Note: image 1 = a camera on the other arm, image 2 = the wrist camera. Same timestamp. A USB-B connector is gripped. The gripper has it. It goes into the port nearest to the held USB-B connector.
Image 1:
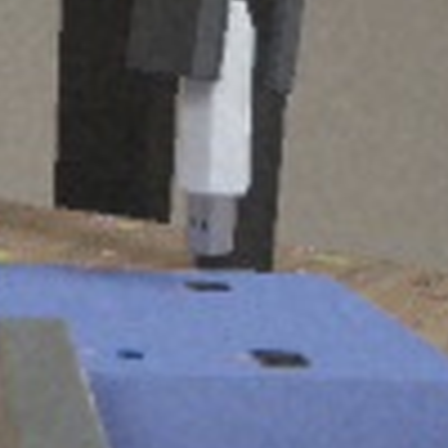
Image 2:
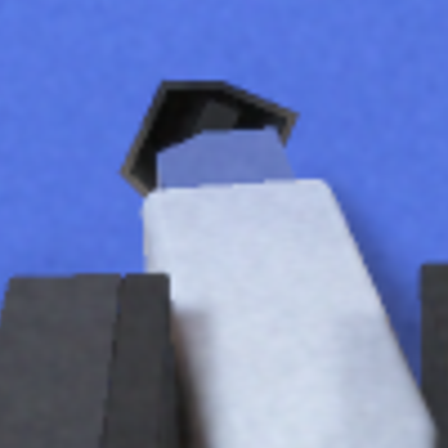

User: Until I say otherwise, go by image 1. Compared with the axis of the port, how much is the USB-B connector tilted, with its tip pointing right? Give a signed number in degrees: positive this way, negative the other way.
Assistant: 1

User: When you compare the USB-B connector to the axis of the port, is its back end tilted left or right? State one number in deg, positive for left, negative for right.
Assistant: 1

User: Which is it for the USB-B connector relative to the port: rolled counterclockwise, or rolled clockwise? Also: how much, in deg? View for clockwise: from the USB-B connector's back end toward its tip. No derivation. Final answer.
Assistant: 27 deg counterclockwise

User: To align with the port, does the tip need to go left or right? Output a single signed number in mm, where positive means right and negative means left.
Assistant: 0.2
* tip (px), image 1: (210, 250)
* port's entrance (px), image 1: (208, 286)
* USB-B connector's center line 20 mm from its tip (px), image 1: (214, 151)
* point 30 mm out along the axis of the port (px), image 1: (218, 138)
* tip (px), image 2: (217, 193)
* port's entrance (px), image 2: (204, 153)
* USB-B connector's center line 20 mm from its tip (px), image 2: (256, 318)
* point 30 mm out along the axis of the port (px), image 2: (249, 332)
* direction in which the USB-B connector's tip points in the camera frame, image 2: [-0.14, -0.42, 0.90]
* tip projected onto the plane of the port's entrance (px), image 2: (207, 155)
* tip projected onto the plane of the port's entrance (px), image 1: (207, 286)

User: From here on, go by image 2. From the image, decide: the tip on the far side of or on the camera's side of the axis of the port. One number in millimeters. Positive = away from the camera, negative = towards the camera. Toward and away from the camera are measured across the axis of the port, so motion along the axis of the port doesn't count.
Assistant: 0.2

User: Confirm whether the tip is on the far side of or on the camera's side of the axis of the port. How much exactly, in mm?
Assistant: 0.2 mm to the far side
